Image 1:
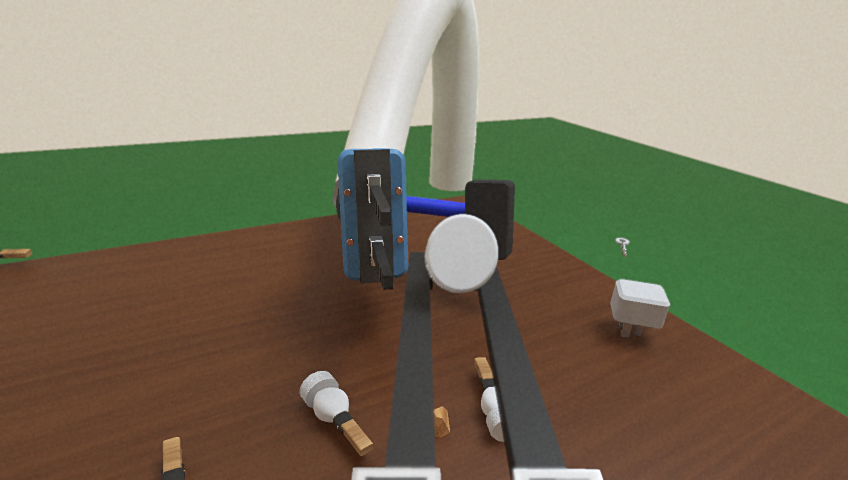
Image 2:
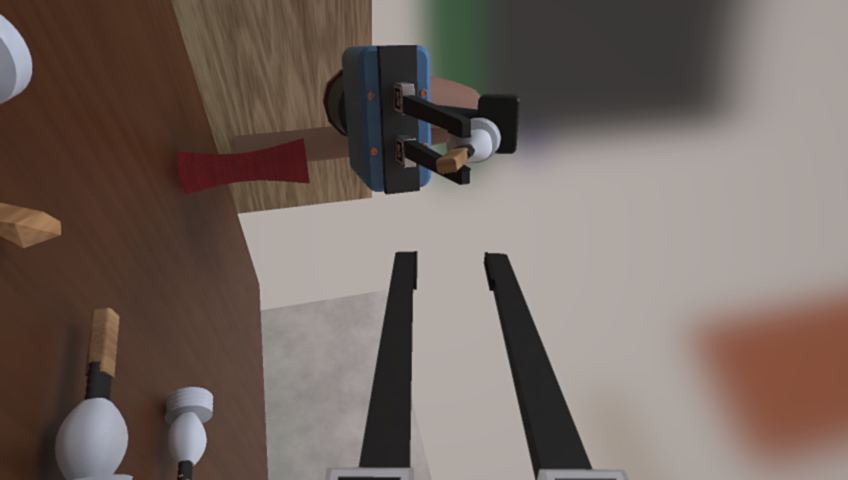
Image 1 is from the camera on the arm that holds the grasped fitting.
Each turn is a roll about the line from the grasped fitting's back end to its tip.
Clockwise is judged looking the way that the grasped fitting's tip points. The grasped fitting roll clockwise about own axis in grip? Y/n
Yes
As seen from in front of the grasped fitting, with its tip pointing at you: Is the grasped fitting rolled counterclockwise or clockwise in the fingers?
Counterclockwise
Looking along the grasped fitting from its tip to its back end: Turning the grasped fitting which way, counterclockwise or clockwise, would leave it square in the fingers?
Clockwise
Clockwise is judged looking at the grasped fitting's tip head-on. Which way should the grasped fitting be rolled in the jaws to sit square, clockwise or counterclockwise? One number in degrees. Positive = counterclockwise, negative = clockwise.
-10.4
